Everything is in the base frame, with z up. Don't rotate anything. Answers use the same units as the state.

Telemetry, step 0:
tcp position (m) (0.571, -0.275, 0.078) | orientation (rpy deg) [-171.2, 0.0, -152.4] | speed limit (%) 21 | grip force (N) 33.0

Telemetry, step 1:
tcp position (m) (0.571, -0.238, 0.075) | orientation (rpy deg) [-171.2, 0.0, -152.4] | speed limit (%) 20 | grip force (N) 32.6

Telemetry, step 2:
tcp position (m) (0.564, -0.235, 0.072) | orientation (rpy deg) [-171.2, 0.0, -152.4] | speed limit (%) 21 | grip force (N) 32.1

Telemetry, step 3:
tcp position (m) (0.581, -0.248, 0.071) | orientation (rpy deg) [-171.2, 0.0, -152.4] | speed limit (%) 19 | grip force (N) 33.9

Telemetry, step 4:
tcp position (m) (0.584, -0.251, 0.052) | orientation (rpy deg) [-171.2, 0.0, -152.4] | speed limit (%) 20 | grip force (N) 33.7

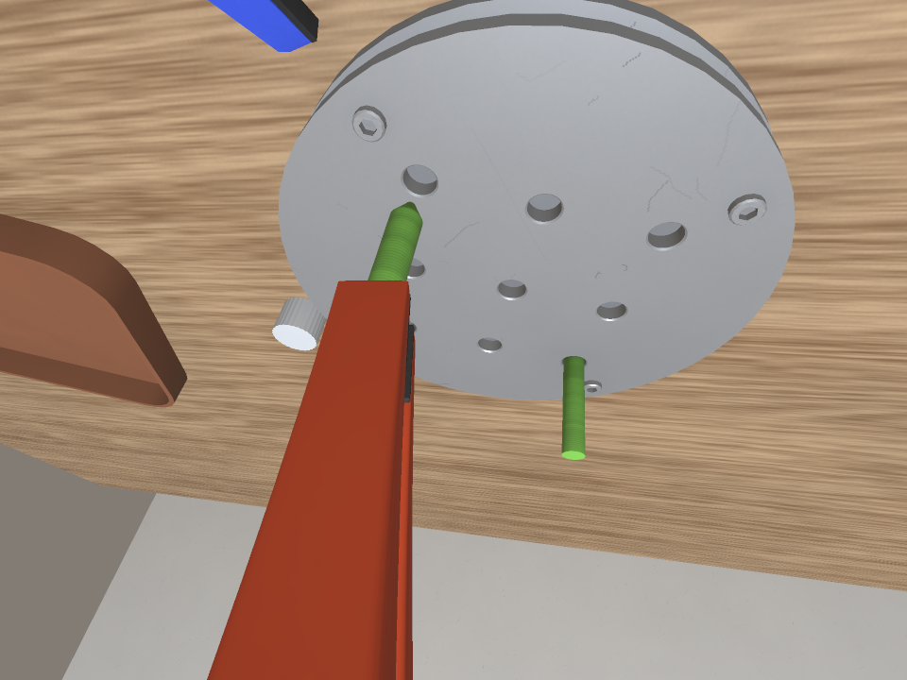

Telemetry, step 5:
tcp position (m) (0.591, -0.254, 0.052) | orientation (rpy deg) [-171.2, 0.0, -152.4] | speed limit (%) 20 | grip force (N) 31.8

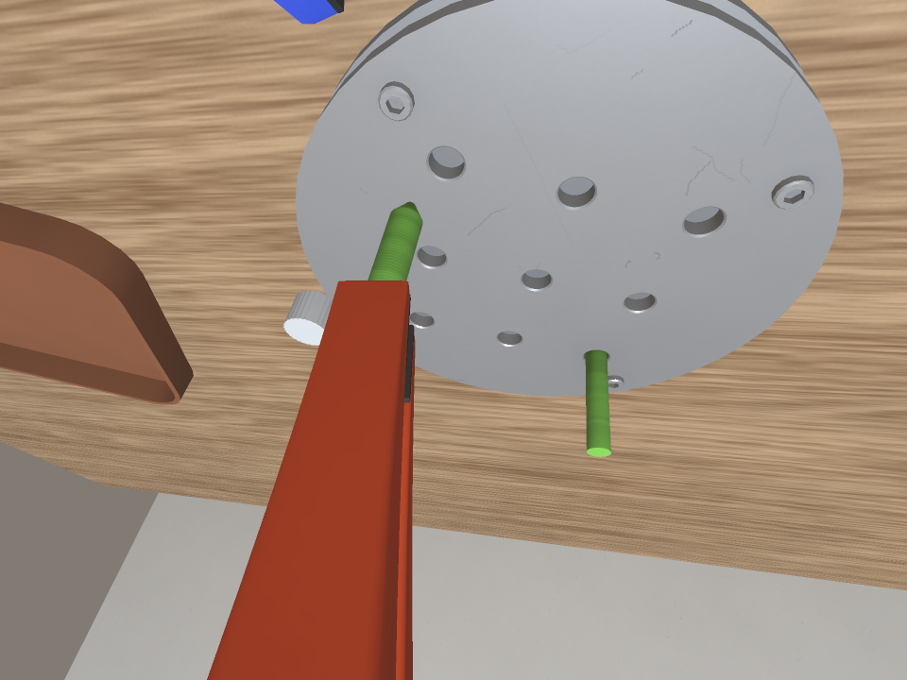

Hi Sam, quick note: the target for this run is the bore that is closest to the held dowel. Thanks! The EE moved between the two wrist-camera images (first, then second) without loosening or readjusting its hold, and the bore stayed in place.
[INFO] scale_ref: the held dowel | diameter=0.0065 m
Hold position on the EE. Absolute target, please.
(0.591, -0.254, 0.052)
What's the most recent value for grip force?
31.8 N
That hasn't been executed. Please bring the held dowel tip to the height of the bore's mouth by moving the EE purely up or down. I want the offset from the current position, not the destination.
(0.000, 0.000, -0.012)
